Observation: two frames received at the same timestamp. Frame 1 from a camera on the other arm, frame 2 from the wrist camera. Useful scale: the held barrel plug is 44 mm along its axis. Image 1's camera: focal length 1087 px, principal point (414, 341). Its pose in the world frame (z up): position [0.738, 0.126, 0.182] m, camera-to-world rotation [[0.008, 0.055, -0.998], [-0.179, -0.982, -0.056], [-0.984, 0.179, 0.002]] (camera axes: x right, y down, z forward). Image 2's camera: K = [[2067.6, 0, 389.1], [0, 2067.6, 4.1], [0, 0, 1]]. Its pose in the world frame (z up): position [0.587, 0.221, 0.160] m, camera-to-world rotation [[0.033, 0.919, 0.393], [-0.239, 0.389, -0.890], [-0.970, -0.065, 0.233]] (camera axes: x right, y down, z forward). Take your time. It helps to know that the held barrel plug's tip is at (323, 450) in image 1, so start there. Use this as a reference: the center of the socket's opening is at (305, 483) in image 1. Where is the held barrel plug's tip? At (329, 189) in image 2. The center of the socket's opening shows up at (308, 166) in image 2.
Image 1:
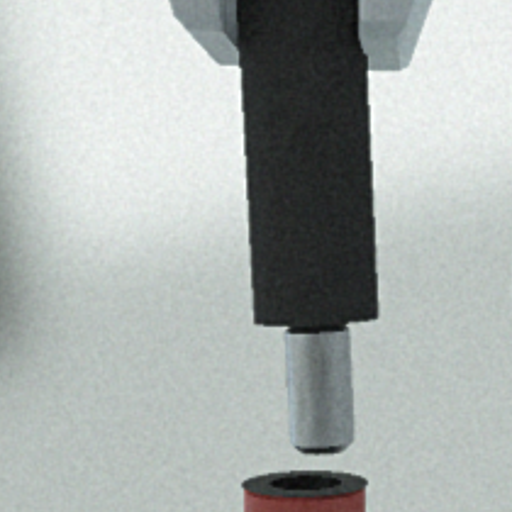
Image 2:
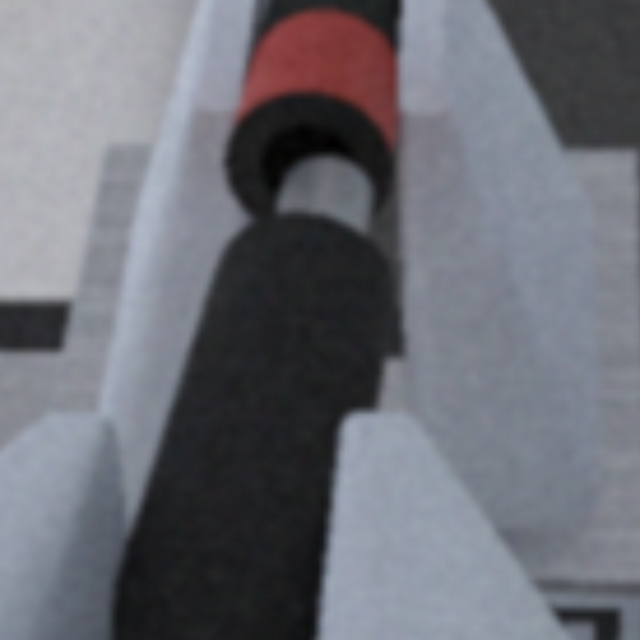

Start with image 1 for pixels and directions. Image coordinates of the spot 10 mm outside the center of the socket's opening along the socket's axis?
(304, 365)
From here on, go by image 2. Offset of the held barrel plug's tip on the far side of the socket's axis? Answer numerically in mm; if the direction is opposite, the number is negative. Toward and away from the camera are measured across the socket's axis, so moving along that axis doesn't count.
0
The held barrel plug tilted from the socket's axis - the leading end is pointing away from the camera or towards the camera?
towards
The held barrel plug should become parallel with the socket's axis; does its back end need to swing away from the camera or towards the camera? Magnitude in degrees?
2° towards
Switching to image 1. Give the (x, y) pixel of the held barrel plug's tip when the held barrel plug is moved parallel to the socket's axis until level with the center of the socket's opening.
(323, 483)
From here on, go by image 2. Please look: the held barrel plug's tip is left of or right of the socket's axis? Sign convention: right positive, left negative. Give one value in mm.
2
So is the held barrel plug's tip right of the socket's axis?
yes
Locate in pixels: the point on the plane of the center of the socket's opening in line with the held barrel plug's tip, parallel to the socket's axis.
(333, 167)
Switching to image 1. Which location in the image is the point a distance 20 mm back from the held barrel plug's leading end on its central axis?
(311, 212)
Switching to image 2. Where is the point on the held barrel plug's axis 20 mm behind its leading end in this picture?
(281, 386)
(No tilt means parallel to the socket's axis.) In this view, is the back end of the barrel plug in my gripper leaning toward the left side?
Yes
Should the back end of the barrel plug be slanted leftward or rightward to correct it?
It should be slanted rightward.
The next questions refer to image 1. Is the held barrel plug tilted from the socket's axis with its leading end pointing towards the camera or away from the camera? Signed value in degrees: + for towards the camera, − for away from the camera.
-1
